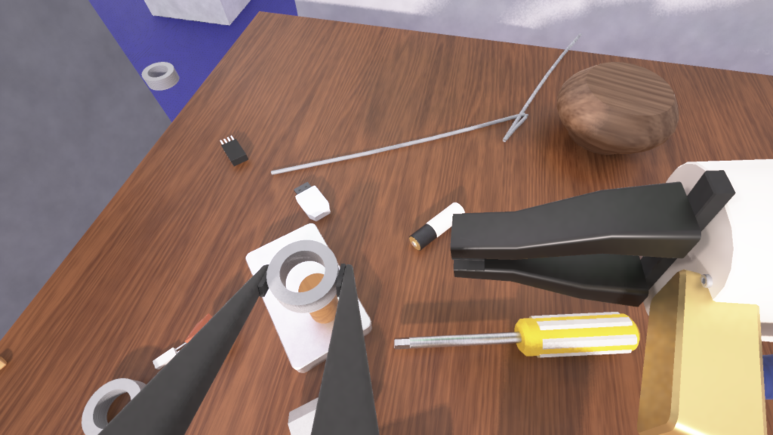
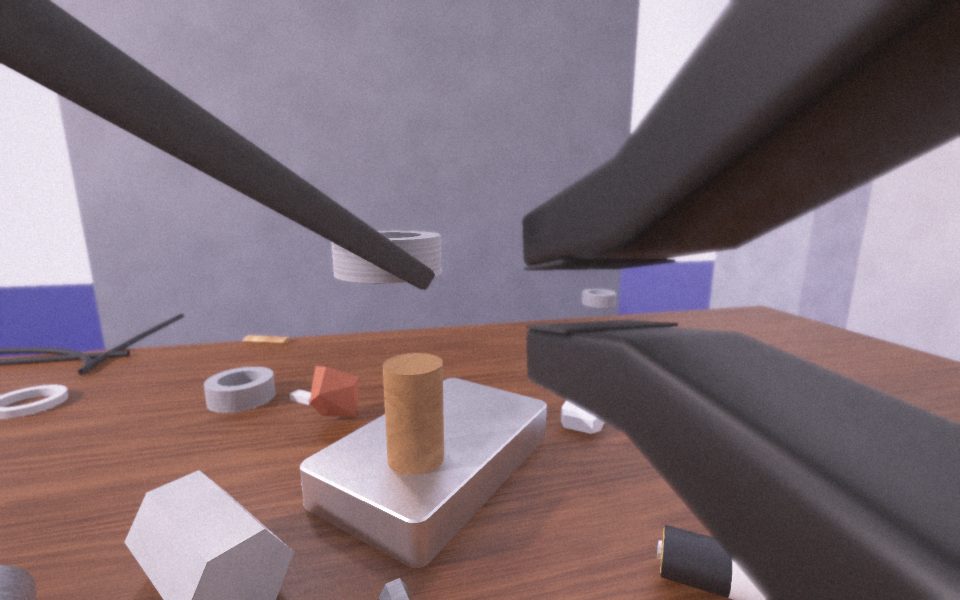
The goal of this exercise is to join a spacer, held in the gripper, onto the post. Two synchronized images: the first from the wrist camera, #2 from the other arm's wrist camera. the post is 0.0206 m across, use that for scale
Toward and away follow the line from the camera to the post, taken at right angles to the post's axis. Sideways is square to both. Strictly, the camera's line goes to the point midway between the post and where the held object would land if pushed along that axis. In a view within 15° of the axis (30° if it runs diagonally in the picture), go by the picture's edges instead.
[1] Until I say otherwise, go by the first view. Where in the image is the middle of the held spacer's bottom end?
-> [307, 280]
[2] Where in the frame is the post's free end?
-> [315, 289]
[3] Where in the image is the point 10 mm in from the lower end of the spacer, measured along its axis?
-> [303, 272]
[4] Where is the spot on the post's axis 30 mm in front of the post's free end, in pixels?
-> [305, 268]
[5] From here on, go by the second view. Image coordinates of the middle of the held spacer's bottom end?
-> [388, 273]
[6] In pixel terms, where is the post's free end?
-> [413, 363]
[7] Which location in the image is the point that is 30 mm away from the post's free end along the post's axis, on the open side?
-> [410, 278]
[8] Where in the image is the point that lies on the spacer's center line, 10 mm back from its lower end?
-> [387, 242]
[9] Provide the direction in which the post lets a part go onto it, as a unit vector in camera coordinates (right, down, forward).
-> [0.00, 0.98, 0.22]
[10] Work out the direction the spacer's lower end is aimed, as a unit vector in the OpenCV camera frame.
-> [0.00, 0.98, 0.22]
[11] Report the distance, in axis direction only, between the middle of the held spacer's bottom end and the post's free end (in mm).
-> 32.5 mm
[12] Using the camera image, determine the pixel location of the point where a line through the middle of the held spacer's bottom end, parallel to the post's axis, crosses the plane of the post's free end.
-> [393, 369]
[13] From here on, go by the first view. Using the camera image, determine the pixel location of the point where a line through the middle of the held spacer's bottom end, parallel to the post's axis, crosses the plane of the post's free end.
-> [318, 301]
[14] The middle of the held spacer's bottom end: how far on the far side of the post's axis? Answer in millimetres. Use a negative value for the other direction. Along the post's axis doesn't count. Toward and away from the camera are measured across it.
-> -7.7
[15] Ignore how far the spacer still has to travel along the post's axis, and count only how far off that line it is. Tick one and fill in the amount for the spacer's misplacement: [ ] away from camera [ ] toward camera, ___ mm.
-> Toward camera, 7.7 mm
